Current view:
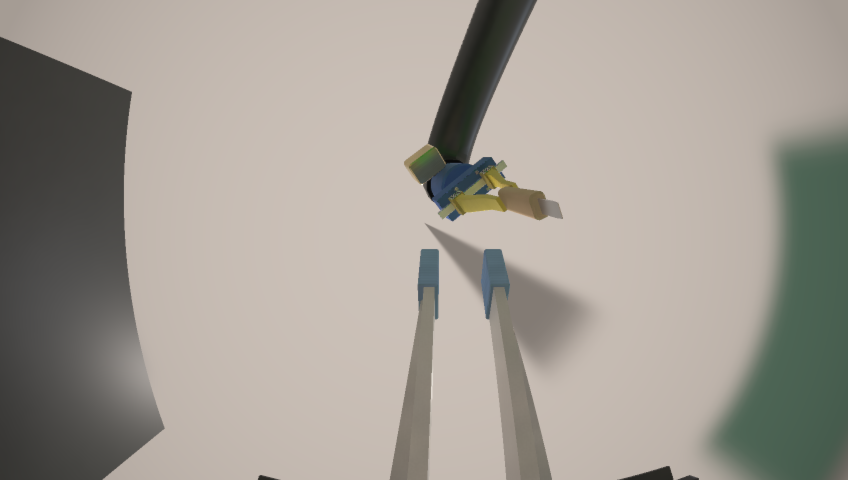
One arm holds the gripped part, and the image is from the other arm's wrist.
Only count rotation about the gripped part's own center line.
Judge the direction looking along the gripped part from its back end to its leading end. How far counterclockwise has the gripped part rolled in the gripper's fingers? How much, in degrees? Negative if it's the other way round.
15
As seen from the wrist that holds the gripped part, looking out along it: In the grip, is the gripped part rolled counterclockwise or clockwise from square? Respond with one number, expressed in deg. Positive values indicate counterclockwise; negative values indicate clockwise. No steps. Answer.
15
